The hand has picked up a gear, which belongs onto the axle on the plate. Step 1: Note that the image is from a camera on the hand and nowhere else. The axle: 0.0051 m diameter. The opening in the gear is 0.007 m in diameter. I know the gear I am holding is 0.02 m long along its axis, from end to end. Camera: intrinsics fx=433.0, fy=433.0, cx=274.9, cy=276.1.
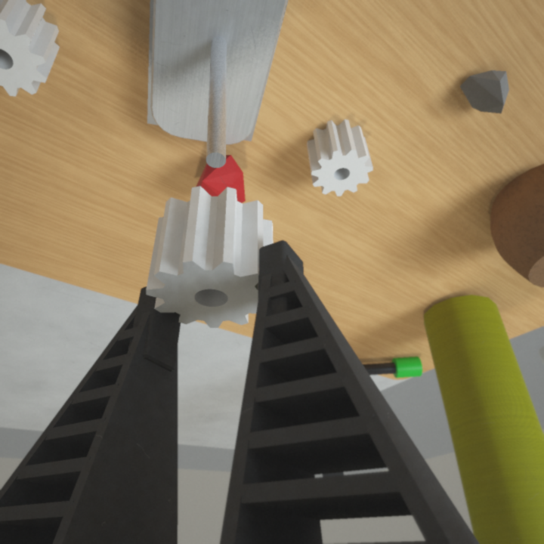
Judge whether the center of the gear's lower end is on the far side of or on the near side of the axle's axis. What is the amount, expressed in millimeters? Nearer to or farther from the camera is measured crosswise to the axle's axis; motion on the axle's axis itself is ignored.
1.3 mm to the far side
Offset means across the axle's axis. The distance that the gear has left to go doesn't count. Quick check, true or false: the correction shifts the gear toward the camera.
True
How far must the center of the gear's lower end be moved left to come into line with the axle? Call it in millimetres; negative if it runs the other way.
0.5
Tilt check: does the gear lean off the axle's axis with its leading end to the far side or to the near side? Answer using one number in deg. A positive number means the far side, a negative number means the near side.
0.5
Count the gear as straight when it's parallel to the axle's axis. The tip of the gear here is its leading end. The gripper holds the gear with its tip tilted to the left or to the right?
The tip is tilted to the right.
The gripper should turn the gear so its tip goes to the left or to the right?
So the tip goes to the left.
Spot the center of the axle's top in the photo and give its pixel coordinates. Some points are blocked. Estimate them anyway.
[216, 160]
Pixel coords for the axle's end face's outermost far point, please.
[215, 167]
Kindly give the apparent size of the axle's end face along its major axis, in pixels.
20
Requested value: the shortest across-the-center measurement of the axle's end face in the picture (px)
15
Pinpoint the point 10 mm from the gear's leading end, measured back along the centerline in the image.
[213, 261]
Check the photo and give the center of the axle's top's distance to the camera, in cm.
11.8 cm
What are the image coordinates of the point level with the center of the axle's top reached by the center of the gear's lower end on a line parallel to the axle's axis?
[217, 164]
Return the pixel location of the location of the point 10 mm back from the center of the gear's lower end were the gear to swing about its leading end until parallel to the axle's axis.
[215, 261]
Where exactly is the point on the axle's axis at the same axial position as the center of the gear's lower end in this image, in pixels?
[214, 223]
